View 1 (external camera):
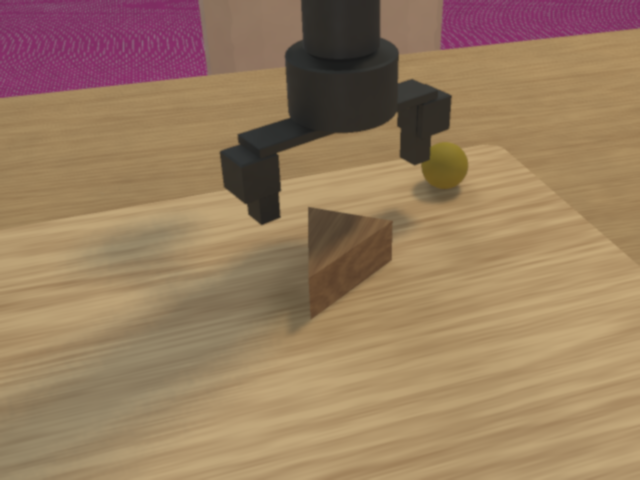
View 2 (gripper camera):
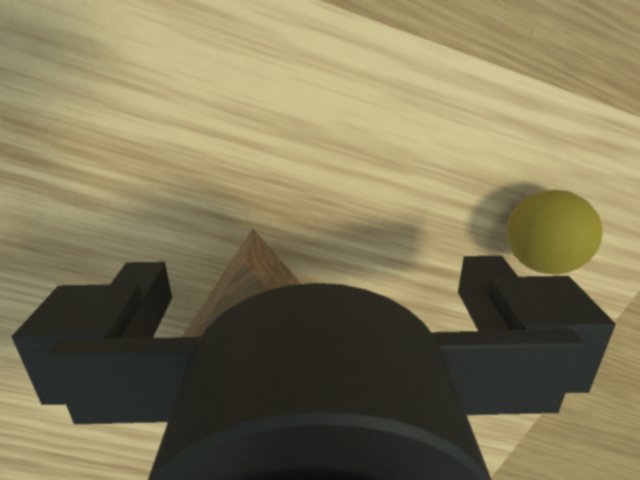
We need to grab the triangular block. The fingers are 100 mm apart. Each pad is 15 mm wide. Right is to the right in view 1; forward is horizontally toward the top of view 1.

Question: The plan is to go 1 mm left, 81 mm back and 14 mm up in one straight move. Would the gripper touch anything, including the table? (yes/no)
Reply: no
